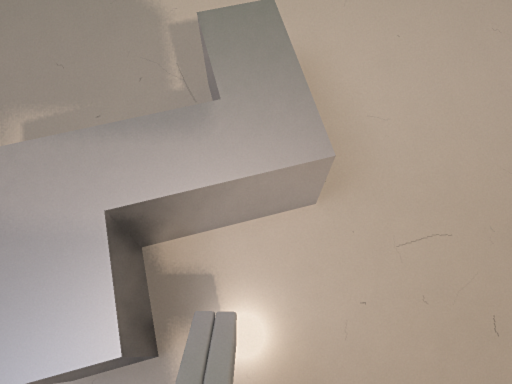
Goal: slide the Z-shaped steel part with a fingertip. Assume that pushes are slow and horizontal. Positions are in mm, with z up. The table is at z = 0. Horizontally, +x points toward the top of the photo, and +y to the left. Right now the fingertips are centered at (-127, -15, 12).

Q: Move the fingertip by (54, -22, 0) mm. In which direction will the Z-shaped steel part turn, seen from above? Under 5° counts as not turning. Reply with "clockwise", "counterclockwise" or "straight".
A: counterclockwise

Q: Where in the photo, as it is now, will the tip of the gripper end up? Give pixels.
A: (292, 150)

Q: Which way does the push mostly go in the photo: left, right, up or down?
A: up

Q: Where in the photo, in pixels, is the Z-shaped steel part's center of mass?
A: (178, 179)

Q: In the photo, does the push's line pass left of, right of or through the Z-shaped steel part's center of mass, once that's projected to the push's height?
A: Right of it

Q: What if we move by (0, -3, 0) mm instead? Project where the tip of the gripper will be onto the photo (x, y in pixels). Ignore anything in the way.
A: (228, 327)

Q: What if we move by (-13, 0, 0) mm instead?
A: (213, 383)

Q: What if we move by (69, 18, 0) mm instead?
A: (171, 109)

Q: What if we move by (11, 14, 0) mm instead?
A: (168, 285)
